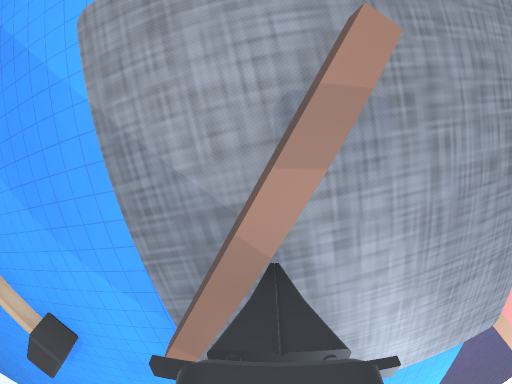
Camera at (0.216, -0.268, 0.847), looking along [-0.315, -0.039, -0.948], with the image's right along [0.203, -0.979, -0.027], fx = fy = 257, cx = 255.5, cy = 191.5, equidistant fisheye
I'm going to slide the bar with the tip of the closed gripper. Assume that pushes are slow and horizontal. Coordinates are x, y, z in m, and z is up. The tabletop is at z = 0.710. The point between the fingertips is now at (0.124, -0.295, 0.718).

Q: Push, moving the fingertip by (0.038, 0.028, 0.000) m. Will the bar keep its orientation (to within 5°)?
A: Yes.

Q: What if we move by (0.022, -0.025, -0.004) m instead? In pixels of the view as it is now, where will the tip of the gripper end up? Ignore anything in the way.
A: (321, 247)

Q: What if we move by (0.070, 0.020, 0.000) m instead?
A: (265, 155)
